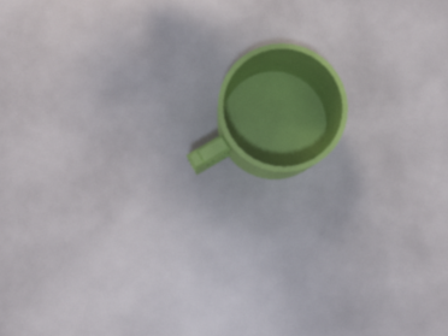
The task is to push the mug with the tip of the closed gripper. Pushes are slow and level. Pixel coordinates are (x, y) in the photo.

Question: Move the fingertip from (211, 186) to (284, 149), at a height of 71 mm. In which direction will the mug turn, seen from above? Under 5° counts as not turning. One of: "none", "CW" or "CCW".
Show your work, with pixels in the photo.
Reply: In the photo, it goes mostly right.
The center of mass is at (270, 120). Projected to the push's height, it's at (274, 112).
The push's line passes below the center of mass.
Pushing right, below the center of mass, turns it counterclockwise.
Answer: CCW
